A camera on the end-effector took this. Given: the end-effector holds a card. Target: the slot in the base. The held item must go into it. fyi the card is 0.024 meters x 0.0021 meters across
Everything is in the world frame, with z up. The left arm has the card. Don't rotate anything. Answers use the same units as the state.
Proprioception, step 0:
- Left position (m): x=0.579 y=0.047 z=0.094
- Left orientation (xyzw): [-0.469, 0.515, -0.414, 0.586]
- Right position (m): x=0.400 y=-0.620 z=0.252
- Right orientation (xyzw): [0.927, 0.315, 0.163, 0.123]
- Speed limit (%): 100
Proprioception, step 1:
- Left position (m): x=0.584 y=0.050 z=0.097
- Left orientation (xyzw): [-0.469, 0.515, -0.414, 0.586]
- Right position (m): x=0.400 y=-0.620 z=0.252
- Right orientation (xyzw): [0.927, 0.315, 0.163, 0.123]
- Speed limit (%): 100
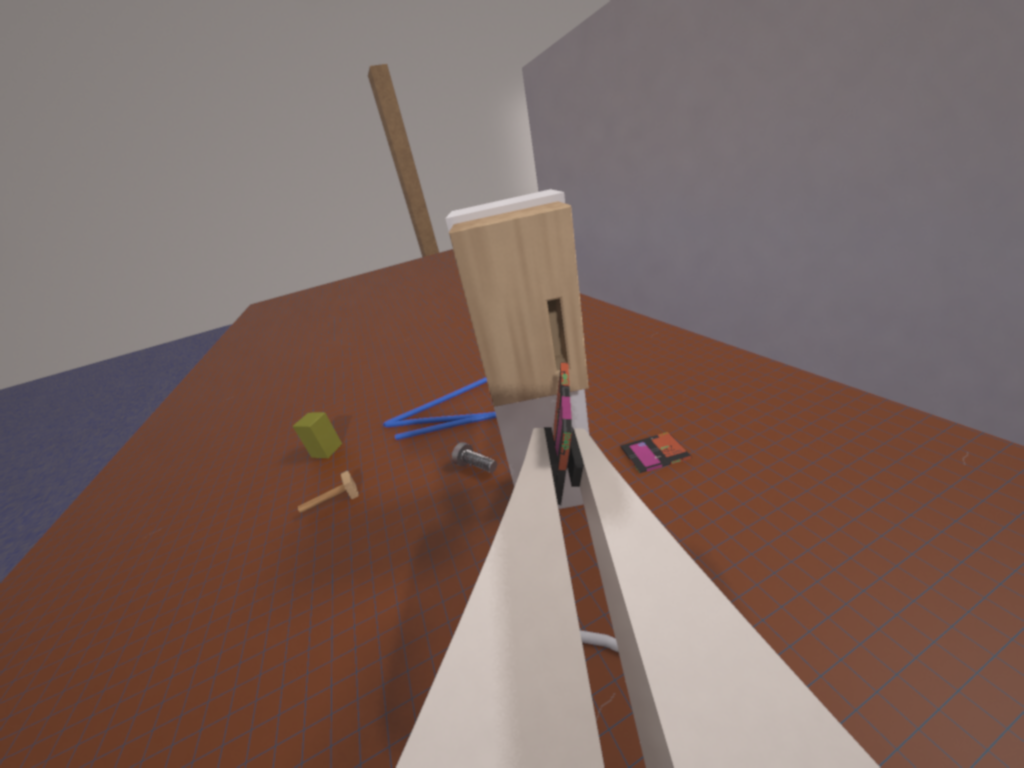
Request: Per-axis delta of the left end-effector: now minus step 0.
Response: x=0.005 y=0.003 z=0.003
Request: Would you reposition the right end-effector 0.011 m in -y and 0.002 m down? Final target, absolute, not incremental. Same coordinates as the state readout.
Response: x=0.400 y=-0.631 z=0.250
